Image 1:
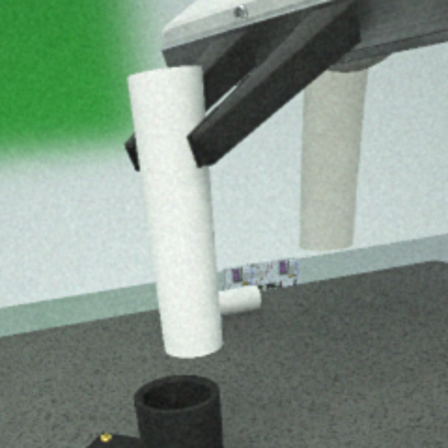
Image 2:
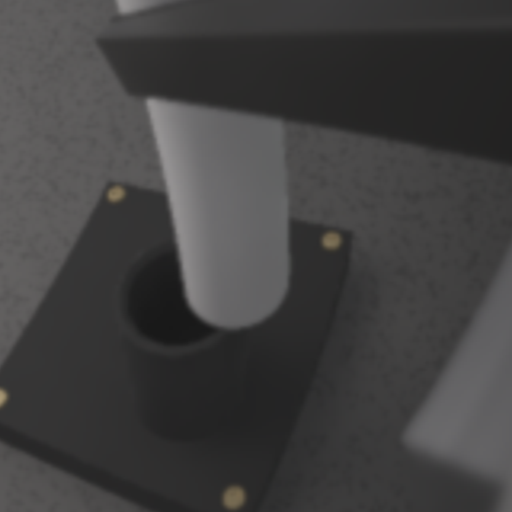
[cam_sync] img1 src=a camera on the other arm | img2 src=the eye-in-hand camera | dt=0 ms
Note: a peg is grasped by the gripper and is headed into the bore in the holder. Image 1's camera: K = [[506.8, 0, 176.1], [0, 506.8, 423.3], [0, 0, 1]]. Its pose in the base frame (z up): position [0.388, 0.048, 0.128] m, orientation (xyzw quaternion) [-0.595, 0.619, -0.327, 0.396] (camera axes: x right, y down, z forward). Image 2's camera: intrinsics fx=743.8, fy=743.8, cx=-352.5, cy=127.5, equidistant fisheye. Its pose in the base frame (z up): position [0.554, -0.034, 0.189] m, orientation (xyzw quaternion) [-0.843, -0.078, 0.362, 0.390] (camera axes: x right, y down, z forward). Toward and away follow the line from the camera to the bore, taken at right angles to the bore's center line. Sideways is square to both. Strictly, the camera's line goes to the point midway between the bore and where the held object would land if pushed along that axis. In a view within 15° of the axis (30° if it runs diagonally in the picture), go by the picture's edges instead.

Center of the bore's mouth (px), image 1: (176, 391)
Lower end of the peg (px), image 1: (193, 345)
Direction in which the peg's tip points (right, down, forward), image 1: [0.12, 0.86, 0.50]
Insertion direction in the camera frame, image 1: [0.10, 0.88, 0.47]
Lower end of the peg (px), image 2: (237, 279)
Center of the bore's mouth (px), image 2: (180, 291)
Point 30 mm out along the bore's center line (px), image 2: (167, 192)
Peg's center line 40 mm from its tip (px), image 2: (217, 117)
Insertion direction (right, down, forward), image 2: [0.55, 0.71, 0.43]
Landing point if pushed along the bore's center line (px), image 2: (237, 315)
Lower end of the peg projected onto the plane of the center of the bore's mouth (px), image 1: (196, 376)

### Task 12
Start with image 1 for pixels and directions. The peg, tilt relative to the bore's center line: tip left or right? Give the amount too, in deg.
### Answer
Right, 1 degree

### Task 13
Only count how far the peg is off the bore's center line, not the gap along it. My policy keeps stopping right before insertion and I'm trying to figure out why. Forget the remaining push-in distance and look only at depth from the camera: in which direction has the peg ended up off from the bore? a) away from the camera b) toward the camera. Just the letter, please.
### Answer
a

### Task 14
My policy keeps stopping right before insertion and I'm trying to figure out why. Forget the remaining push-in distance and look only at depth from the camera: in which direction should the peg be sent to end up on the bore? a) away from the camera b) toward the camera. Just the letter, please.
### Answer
b

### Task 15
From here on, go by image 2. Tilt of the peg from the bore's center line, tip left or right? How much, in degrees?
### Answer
Right, 2 degrees

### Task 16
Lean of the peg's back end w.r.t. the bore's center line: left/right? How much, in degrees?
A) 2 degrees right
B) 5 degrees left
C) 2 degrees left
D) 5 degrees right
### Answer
C
